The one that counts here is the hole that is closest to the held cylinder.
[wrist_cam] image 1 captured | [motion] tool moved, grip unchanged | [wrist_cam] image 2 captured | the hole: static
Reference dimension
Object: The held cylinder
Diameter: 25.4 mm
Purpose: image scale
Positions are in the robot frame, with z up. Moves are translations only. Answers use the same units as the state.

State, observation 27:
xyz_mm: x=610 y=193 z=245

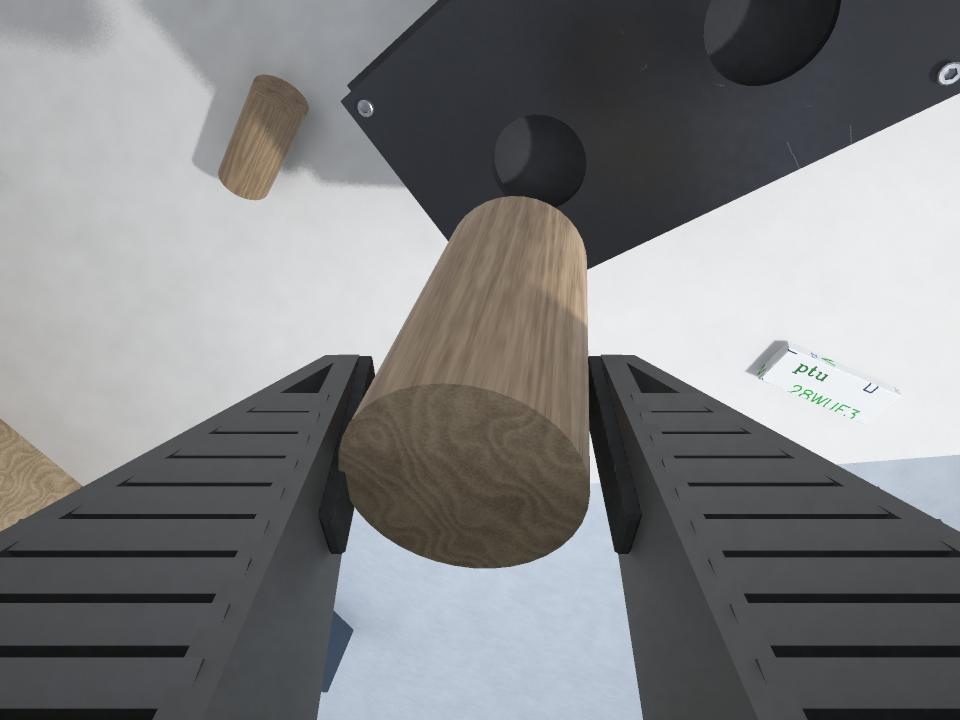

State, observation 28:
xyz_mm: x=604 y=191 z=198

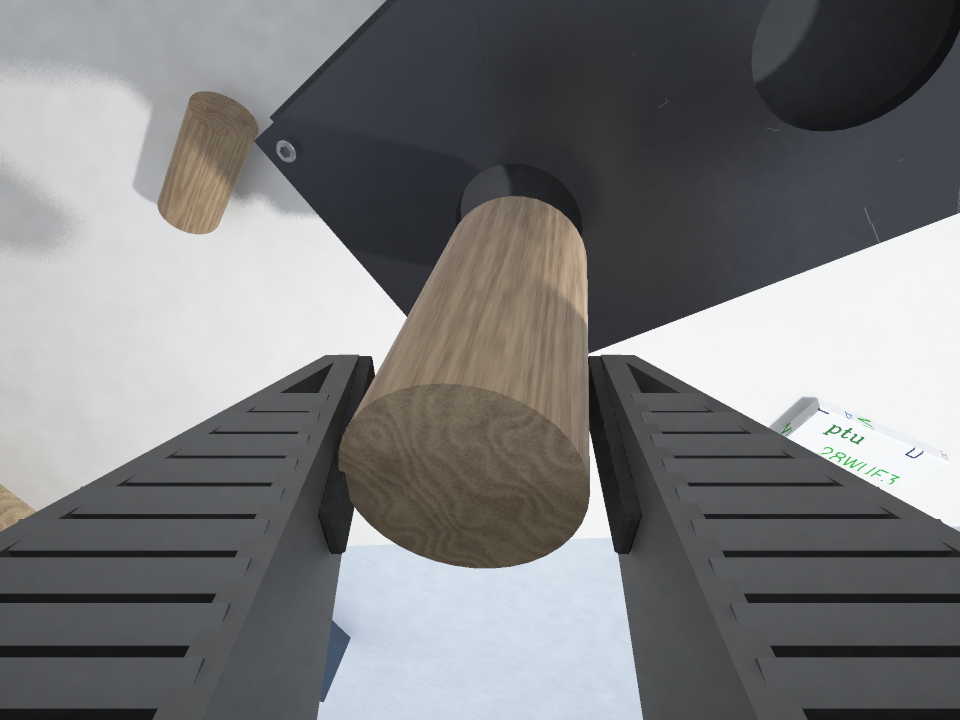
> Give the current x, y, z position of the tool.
x=604 y=191 z=198
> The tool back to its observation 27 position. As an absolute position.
x=610 y=193 z=245
